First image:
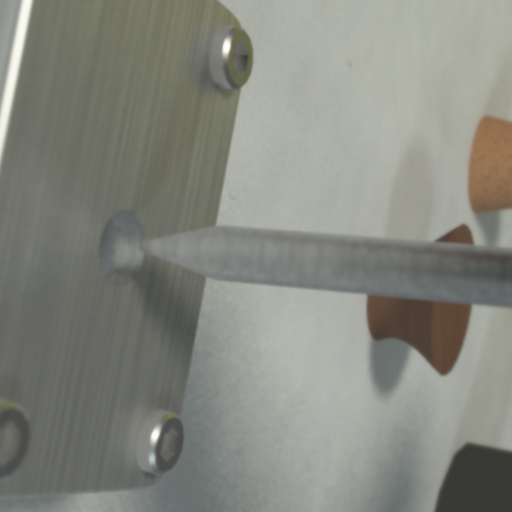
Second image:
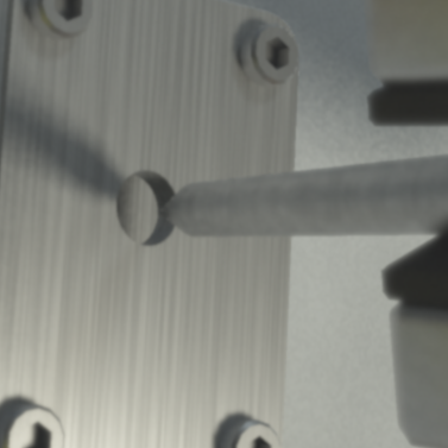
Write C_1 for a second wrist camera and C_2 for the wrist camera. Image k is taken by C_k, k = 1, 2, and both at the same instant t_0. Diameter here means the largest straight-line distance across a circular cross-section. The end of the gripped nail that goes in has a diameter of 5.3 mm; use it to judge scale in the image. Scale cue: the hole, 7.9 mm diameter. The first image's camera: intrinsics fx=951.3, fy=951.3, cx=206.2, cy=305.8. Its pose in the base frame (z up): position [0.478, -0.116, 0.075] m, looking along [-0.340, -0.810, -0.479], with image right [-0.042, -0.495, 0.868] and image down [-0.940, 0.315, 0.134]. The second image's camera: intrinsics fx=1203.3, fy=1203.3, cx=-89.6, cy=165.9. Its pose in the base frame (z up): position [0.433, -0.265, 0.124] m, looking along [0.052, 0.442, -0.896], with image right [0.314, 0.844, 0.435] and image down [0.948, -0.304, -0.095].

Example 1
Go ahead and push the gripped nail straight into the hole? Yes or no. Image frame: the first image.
No. Tilt the gripped nail's rear end 2° toward the bottom of the picture and 13° toward the viewer, pivoting on its tip. Then guide it straight in.
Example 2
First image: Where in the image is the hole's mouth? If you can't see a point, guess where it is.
(122, 249)
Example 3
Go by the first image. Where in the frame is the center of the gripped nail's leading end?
(140, 245)
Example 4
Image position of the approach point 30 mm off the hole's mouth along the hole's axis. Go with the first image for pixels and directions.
(418, 287)
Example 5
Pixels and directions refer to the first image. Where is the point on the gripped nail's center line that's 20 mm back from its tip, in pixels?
(345, 263)
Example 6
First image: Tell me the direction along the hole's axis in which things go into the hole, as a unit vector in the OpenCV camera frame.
[-0.87, -0.13, 0.48]
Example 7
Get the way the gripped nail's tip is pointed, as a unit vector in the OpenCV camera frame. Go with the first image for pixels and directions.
[-0.96, -0.10, 0.26]
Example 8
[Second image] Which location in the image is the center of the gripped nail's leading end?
(163, 211)
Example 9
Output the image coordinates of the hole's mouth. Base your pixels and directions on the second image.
(147, 208)
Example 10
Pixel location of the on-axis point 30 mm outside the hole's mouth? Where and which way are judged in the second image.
(371, 184)
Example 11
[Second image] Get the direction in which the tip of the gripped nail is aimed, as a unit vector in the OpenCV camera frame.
[-0.21, 0.06, 0.97]
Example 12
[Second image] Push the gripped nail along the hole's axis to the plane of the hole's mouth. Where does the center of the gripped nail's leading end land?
(149, 213)
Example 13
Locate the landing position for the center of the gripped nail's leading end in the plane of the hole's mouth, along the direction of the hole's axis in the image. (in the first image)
(121, 243)
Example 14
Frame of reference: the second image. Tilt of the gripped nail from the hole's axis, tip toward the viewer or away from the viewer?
Away
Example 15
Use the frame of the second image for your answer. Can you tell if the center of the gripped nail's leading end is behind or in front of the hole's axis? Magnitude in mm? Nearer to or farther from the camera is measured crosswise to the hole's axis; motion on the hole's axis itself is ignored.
0 mm
